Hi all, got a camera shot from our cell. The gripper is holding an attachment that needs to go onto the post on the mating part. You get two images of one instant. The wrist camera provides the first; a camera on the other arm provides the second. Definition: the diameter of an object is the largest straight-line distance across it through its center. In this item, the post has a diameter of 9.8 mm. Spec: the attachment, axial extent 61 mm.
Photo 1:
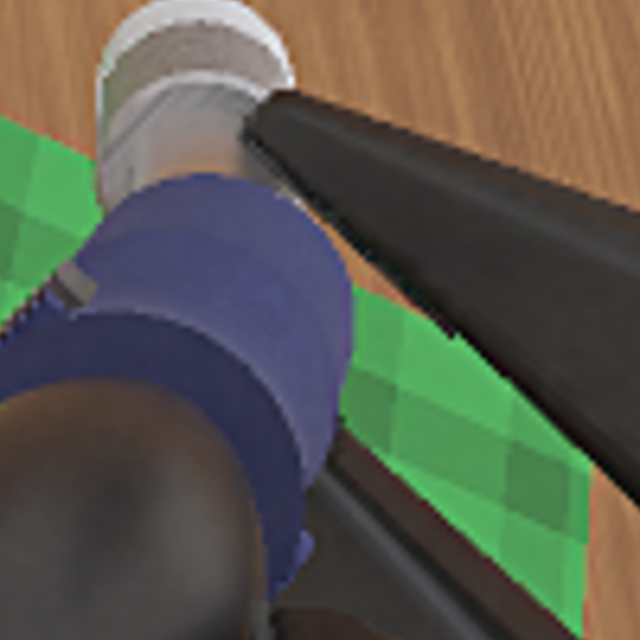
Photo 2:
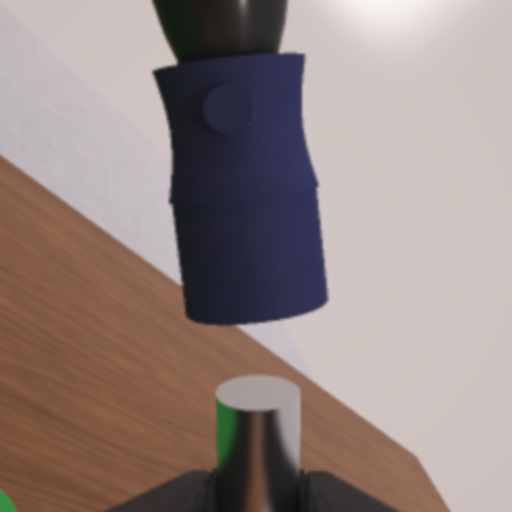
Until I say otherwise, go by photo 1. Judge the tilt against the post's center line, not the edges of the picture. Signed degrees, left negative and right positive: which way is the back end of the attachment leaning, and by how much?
-9.9°
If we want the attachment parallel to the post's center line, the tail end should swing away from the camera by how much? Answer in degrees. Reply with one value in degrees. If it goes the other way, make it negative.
1.1
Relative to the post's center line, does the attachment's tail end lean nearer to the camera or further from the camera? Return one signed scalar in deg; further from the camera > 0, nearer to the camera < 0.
-1.1
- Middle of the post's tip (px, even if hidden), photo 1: (209, 264)
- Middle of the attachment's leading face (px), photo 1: (211, 314)
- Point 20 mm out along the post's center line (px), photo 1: (219, 374)
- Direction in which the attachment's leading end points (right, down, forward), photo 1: [0.18, -0.14, 0.97]
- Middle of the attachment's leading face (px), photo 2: (257, 308)
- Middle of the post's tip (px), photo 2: (257, 392)
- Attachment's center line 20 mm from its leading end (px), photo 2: (236, 130)
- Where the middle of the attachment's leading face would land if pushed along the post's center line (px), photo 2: (257, 391)
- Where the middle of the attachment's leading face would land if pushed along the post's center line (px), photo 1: (207, 262)
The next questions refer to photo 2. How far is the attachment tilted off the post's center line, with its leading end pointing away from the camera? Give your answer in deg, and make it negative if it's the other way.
-7.7
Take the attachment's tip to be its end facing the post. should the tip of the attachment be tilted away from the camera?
yes
